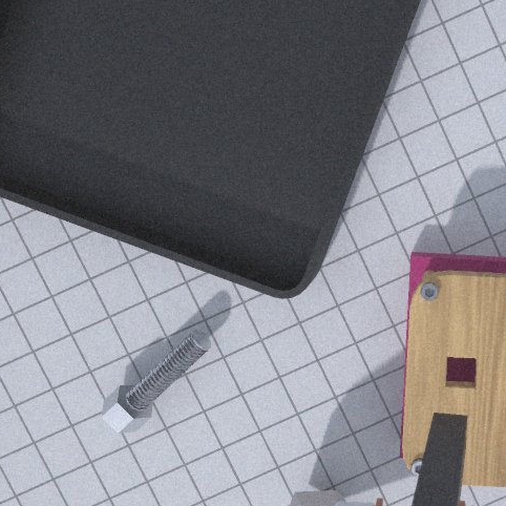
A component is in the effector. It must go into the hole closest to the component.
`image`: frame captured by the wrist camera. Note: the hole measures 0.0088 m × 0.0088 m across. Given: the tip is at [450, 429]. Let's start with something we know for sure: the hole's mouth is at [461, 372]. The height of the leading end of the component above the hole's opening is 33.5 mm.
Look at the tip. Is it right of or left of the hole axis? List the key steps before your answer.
Tip at [450, 429], hole at [461, 372]
Gap along the axis ≈ 33.5 mm
Pushed straight in, it lands at [447, 372]
Its miss has a component of 14.0 px left
Scale that way ≈ 3.4 px/mm
Offset = 14.0 / 3.4 = 4.1 mm
Answer: left

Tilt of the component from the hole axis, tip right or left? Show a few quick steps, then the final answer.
Tip at [450, 429]
20 mm back along its center line: [441, 478]
If it were straight, that would be at [452, 478]
The difference has a component of 10.5 px left
At about 4.89 px/mm, that's 10.5 / 4.89 = 2.1 mm
Its rear end leans asin(2.1 / 20) = 6° that way, so its tip points right
Answer: right

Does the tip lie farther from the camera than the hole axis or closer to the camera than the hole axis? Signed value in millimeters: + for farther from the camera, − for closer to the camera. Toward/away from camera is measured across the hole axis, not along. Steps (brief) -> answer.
Tip at [450, 429], hole at [461, 372]
Gap along the axis ≈ 33.5 mm
Pushed straight in, it lands at [447, 372]
Its miss has a component of 1.7 px closer to the camera
Scale that way ≈ 3.31 px/mm
Offset = 1.7 / 3.31 = 0.5 mm
Answer: -0.5

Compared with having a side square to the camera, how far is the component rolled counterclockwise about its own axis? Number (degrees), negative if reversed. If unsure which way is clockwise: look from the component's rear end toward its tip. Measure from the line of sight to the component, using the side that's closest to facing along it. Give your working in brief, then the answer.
Across its tip, its midline runs from [435, 427] to [464, 430]
Square to the camera, that would run from [435, 426] to [464, 432]
So it's rolled about 7° counterclockwise
Answer: 7

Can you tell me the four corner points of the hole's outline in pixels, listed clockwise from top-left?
[447, 357], [477, 358], [475, 387], [445, 386]

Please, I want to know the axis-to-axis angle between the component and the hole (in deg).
6 degrees
